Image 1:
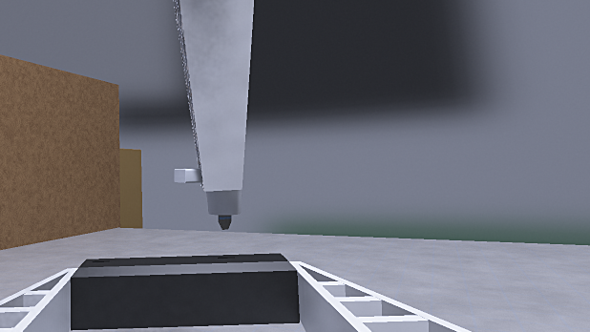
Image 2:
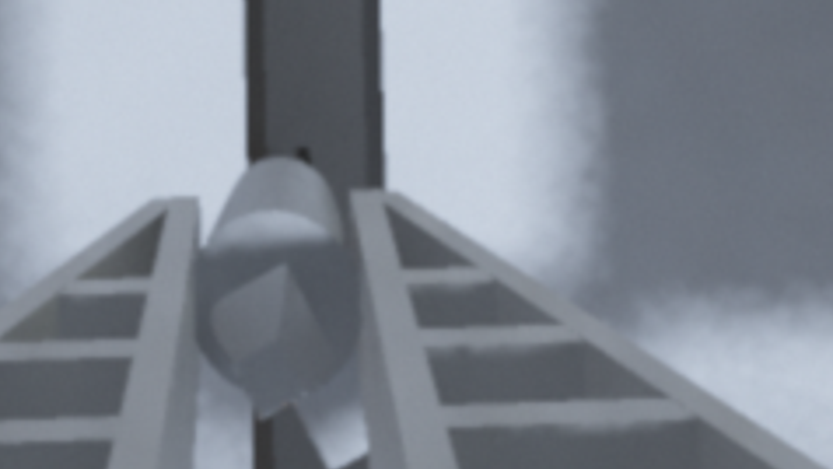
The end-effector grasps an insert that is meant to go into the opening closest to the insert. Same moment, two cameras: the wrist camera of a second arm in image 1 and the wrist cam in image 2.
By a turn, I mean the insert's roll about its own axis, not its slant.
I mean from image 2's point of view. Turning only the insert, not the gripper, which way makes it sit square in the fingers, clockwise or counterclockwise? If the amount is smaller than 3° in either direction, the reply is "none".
Clockwise
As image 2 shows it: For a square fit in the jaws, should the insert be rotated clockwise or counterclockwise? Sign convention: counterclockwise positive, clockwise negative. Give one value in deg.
-27
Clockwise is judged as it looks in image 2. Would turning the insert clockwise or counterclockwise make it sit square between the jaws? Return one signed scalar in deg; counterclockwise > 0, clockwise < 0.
-27
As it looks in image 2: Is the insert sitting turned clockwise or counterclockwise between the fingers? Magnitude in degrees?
Counterclockwise, 27°
